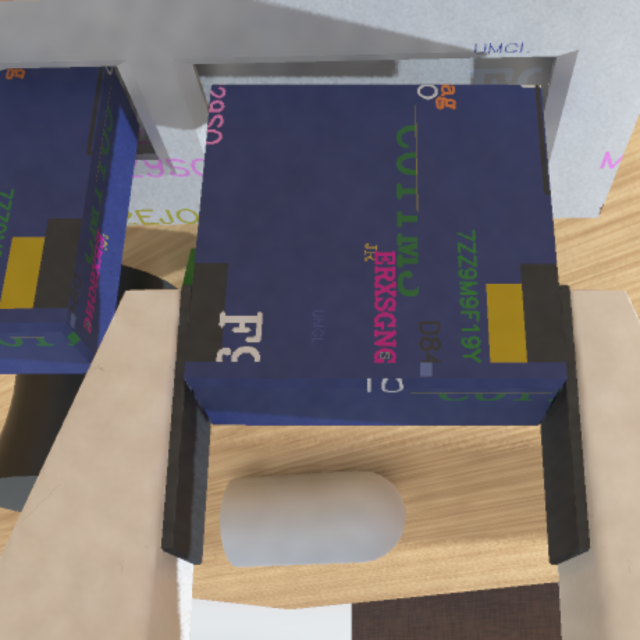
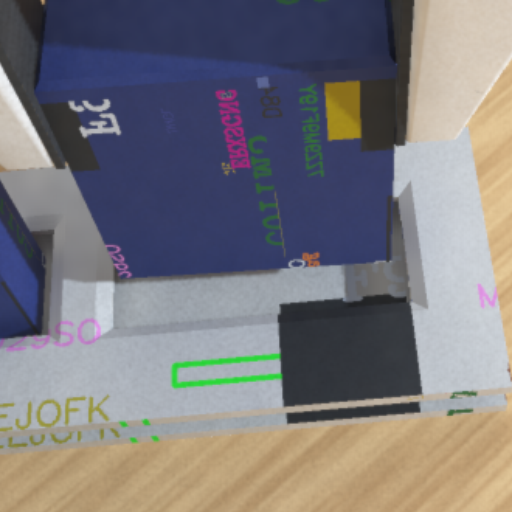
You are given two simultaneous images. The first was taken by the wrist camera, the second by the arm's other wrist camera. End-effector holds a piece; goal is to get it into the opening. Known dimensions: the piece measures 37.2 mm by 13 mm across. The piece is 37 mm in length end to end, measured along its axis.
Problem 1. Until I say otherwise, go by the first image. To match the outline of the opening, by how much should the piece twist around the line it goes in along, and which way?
Anticlockwise, 2°.
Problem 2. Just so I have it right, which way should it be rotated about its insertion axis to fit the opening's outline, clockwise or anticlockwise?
Anticlockwise
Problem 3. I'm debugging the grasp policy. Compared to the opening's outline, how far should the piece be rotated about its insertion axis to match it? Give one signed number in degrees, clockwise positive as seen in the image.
-2°
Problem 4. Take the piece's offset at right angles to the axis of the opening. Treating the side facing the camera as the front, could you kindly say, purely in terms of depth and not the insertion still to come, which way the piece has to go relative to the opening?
Toward the back
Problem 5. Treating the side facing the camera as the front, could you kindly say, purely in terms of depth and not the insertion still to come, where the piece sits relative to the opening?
In front of it
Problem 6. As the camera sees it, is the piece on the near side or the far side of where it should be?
the near side
